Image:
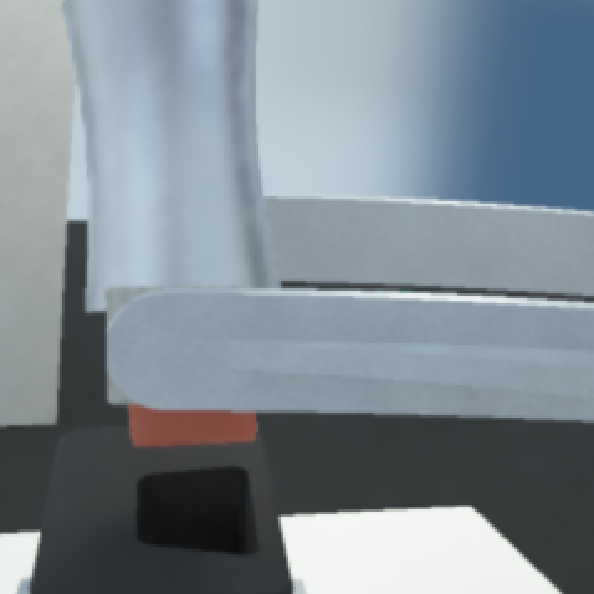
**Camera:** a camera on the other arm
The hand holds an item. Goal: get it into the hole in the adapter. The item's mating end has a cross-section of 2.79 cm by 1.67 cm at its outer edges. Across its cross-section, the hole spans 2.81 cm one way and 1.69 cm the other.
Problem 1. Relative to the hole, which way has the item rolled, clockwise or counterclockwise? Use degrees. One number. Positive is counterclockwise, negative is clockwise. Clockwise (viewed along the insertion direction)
0
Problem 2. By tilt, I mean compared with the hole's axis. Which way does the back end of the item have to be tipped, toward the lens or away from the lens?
Toward the lens
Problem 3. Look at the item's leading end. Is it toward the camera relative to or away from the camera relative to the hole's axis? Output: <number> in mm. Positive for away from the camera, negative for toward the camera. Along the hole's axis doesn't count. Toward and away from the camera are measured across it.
2.0
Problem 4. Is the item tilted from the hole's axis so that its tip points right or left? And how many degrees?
right, 5°
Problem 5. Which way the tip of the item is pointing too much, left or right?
It points too much to the right.
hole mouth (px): (194,507)
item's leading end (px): (192,434)
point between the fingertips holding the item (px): (115,283)
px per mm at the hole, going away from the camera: 3.2
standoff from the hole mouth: 10.6 mm
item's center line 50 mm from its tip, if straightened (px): (196,76)
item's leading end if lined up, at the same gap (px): (195,440)
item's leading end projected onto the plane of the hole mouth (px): (191,501)
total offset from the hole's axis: 2.0 mm
